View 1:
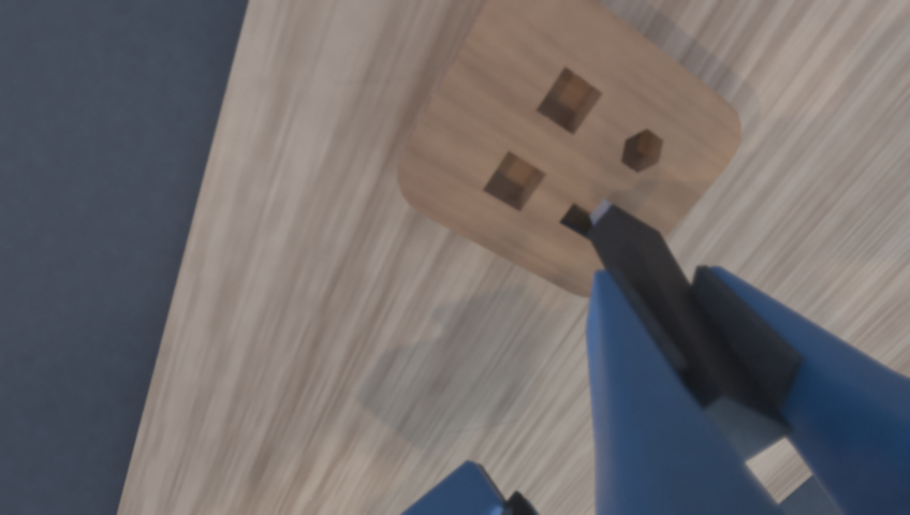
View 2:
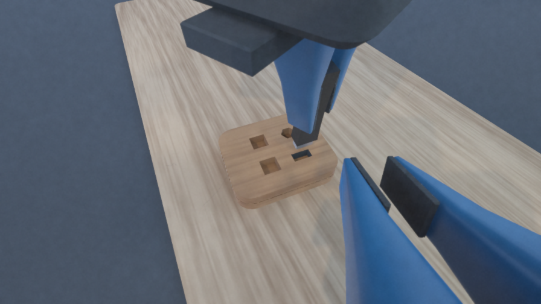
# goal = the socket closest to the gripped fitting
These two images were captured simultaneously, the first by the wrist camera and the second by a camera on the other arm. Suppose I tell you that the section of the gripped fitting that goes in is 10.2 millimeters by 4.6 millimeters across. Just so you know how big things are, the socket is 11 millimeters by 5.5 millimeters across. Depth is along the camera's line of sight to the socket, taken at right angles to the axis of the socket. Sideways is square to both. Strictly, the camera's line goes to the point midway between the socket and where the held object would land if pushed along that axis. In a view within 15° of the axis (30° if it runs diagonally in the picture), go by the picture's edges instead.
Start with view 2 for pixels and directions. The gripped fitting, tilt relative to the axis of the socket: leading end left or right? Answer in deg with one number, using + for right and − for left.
-4

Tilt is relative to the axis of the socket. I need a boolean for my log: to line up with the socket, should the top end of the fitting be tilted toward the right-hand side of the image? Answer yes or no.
no

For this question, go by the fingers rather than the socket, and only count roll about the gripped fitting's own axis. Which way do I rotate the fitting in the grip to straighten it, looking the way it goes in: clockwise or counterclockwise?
counterclockwise

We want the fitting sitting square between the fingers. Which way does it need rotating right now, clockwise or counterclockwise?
It needs rotating counterclockwise, by 30°.

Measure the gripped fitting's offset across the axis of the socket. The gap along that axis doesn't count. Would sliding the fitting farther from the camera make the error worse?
Yes

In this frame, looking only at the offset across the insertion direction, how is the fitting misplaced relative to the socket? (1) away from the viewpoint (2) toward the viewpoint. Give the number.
1

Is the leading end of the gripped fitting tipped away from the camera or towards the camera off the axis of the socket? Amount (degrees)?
away, 6 degrees

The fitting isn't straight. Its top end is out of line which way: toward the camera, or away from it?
toward
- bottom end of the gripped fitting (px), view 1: (614, 217)
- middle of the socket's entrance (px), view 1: (585, 224)
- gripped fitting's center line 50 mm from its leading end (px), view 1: (720, 409)
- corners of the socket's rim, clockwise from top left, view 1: (573, 202), (611, 225), (596, 244), (558, 222)
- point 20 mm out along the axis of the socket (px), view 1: (618, 267)
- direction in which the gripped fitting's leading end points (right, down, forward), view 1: [0.00, -0.56, 0.83]
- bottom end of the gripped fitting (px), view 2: (302, 143)
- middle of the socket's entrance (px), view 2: (301, 155)
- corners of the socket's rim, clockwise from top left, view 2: (290, 154), (308, 149), (312, 155), (294, 161)
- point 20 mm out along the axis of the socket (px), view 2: (304, 131)
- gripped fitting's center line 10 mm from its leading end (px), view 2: (304, 133)
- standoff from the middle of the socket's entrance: 0.0033 m
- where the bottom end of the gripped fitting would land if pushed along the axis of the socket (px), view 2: (301, 147)
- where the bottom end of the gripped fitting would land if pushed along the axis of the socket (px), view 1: (608, 211)
